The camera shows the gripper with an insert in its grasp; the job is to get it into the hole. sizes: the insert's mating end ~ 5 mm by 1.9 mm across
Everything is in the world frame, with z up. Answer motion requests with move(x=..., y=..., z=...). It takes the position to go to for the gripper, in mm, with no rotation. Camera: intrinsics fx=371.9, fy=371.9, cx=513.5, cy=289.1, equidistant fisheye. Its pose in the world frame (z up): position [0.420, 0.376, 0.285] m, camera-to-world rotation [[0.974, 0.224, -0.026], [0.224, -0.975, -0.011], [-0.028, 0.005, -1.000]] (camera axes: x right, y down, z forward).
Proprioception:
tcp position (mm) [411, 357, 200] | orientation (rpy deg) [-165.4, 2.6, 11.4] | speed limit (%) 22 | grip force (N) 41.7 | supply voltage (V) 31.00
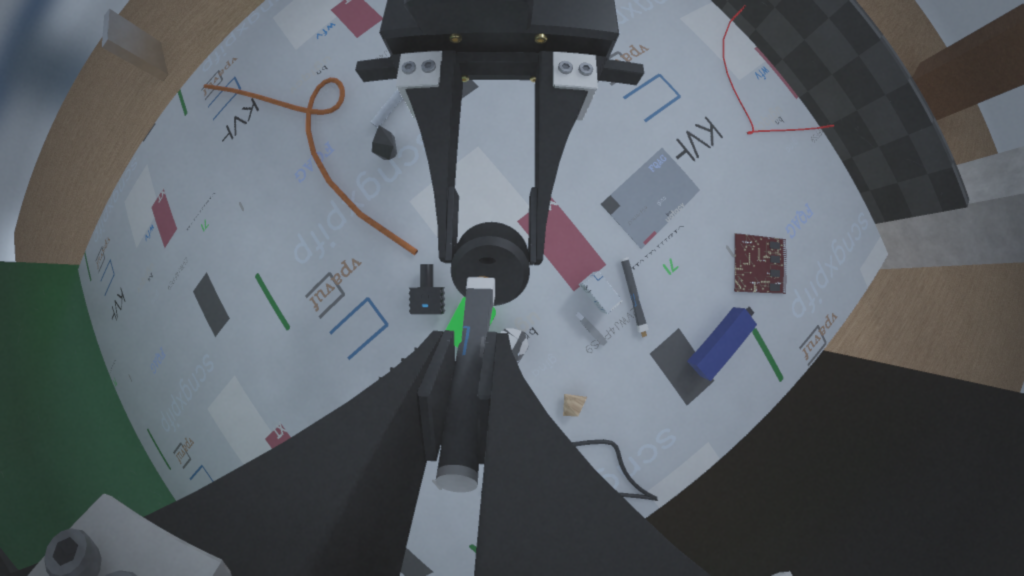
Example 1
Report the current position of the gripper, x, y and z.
[411, 357, 200]

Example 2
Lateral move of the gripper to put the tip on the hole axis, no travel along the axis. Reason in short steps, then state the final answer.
Now at [411, 357, 200]
Move by [1, 1, 1]
x: 411 + 1 = 412
y: 357 + 1 = 358
z: 200 + 1 = 201
Answer: move(x=412, y=358, z=201)
